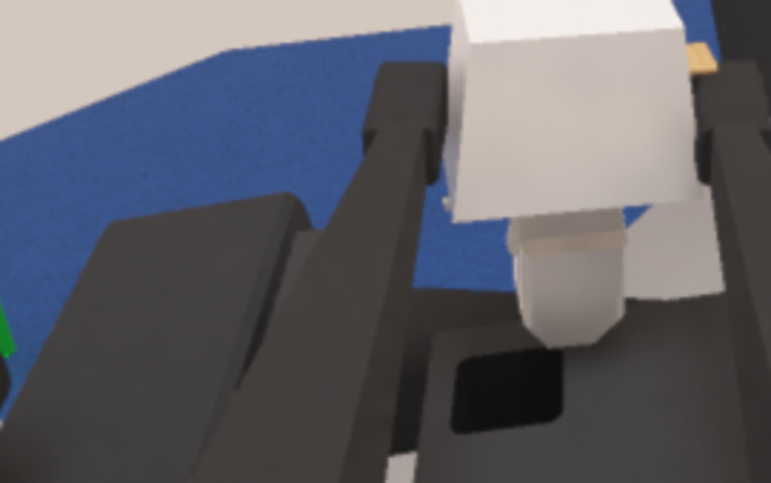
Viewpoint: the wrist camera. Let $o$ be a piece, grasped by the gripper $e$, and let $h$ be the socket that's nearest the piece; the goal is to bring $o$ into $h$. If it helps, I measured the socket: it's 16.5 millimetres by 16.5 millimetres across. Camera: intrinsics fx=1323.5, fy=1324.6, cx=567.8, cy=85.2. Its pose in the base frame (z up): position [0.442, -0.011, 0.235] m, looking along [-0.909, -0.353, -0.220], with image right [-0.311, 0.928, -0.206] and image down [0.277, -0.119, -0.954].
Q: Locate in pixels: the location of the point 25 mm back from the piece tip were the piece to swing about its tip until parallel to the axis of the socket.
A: x=535, y=191
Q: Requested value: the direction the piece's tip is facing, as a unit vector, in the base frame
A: [-0.20, -0.28, -0.94]
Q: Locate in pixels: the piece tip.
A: x=567, y=328
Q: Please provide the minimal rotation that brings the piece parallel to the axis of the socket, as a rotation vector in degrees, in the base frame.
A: [9, 3, -3]
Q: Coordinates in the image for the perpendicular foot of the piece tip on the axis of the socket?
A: x=503, y=373
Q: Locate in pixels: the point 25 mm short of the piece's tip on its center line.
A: x=567, y=189
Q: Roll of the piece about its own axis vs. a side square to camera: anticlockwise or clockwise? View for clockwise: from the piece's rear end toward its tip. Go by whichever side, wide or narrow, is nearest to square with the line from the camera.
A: Anticlockwise
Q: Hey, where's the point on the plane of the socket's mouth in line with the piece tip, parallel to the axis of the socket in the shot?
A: x=570, y=344
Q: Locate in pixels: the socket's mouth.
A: x=508, y=388
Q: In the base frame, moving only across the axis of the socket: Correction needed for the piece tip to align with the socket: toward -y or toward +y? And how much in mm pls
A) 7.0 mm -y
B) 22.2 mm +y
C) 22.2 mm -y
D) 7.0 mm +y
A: A
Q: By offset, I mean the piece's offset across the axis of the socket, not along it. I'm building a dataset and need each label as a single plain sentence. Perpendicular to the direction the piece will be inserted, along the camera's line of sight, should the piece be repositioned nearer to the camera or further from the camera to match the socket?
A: It should be repositioned nearer to the camera.
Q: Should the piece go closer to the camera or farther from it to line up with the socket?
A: Closer
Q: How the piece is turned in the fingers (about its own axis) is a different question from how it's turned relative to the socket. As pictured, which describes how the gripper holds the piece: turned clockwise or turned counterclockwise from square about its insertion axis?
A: It's held turned counterclockwise from square.
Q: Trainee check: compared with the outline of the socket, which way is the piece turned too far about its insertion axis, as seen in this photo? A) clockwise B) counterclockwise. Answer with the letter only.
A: B
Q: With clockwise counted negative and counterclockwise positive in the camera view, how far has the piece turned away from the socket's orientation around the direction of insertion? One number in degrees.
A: +9°
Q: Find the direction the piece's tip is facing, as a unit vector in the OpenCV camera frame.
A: [0.00, 0.87, 0.49]
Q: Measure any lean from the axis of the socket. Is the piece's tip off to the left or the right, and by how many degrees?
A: The left, 10°
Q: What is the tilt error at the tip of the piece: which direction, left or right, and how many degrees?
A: Left, 10°
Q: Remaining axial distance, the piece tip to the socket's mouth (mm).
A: 3.0 mm
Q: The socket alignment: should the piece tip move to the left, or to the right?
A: Left
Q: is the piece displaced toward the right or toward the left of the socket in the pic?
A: toward the right
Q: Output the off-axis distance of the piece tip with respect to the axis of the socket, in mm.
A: 12.2
